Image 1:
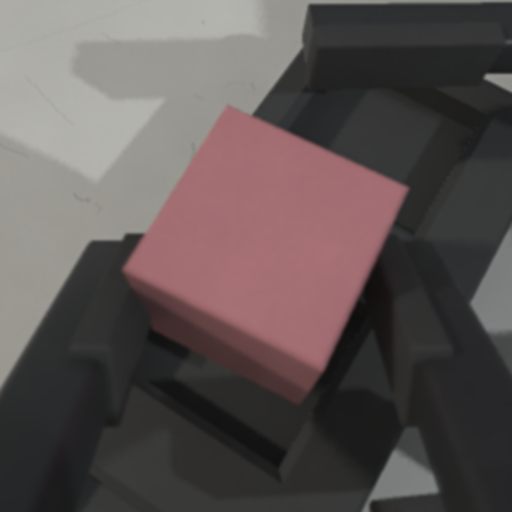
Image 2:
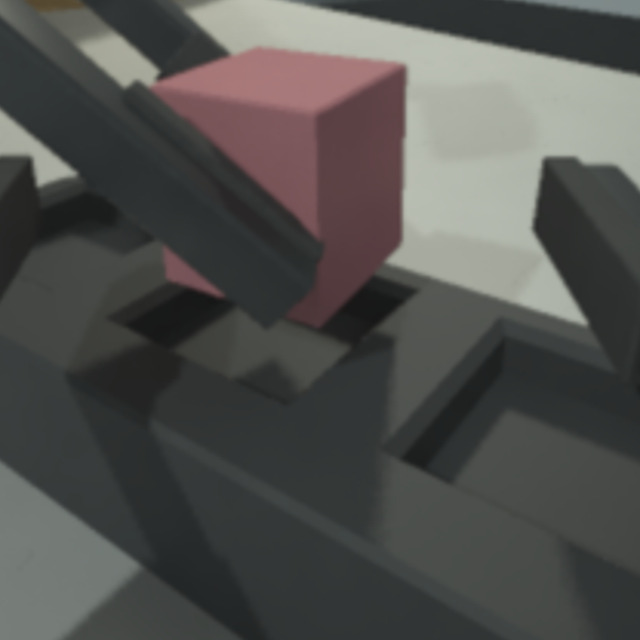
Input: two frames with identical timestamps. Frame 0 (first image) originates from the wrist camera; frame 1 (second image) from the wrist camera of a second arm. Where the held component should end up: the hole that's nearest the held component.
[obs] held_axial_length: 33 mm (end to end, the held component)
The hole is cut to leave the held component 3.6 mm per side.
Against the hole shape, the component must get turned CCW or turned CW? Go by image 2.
CW
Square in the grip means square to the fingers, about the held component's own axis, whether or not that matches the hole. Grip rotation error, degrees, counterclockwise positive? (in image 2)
-26.8°
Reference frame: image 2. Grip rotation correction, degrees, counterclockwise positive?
+26.8°
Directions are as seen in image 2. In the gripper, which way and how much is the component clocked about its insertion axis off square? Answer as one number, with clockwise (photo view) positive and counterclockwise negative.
26.8°
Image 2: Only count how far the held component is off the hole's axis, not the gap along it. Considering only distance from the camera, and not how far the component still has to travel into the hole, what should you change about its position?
Move it farther from the camera
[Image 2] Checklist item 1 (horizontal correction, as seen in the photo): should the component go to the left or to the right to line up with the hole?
Left
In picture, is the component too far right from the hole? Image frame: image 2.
Yes
